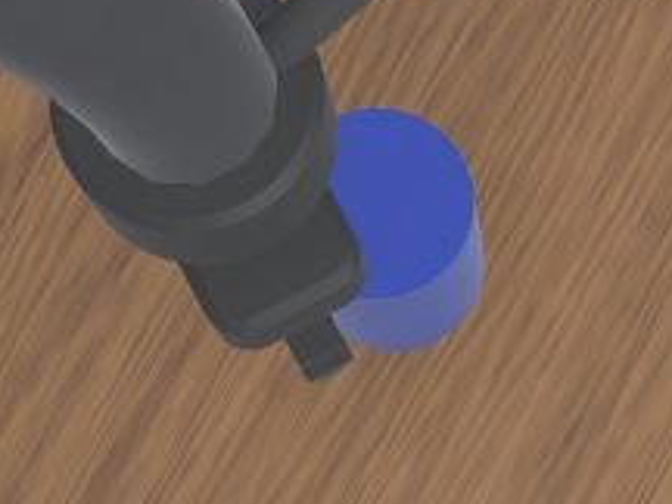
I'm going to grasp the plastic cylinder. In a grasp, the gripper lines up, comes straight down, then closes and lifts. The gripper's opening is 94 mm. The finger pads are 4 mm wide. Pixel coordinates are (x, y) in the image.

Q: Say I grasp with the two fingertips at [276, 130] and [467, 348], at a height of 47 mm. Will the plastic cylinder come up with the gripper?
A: Yes
